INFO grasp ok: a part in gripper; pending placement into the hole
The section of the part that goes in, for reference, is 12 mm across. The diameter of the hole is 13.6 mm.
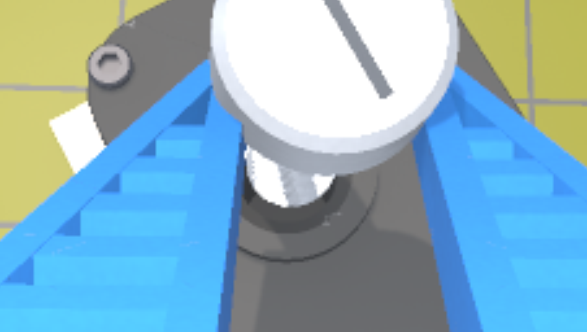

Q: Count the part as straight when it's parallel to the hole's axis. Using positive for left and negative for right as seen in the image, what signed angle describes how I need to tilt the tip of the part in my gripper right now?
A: -4°
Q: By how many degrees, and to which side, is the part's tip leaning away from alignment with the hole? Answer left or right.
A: 4 degrees, left
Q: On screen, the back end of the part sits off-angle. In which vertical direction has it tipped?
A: Down
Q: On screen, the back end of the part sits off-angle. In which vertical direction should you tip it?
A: Up
